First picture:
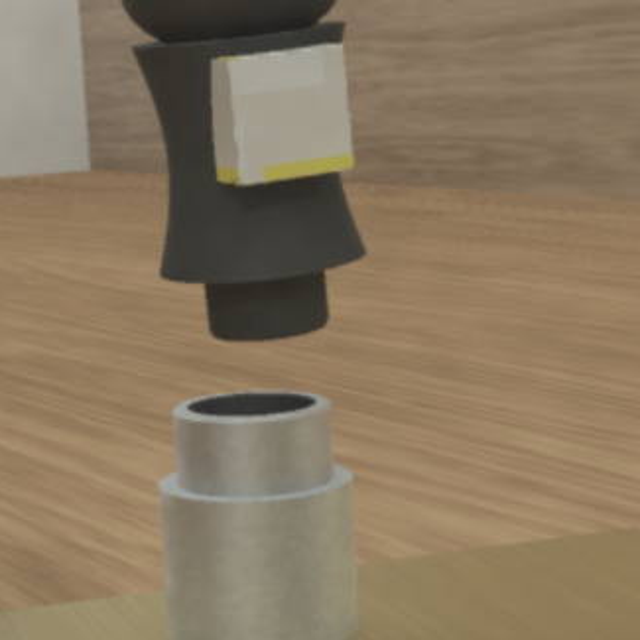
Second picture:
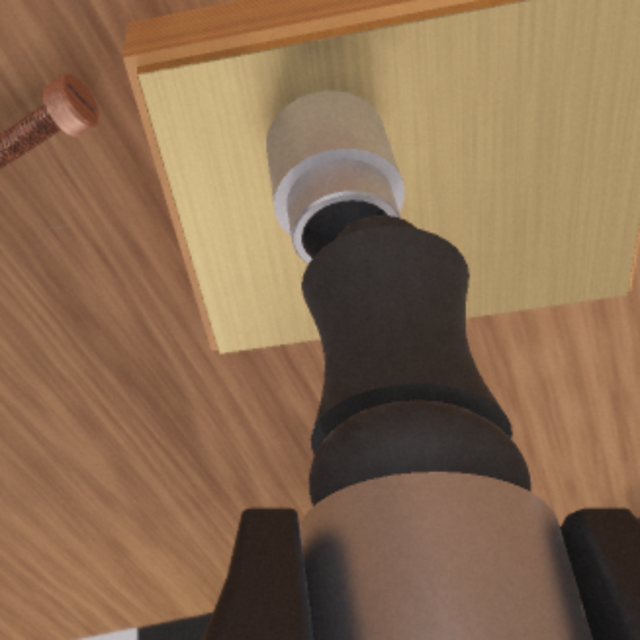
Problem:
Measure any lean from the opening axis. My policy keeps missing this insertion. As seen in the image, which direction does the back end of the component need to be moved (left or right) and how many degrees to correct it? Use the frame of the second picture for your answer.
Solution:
Right, 4 degrees

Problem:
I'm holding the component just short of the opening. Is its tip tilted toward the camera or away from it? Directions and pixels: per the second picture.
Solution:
Toward the camera.

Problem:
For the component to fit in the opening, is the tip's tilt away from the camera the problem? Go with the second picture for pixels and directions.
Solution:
No

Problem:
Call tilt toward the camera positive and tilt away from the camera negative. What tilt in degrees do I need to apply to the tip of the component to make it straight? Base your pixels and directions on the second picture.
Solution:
-2°

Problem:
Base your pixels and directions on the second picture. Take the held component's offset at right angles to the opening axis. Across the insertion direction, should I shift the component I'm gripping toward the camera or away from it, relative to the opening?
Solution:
I should shift it away from the camera.

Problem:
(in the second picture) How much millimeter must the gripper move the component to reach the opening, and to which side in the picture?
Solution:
4.0 mm to the left

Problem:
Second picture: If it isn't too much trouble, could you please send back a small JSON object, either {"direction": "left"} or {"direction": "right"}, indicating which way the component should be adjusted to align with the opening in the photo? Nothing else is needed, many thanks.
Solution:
{"direction": "left"}

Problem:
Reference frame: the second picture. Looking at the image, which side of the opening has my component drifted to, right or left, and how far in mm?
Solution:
Right, 4.0 mm
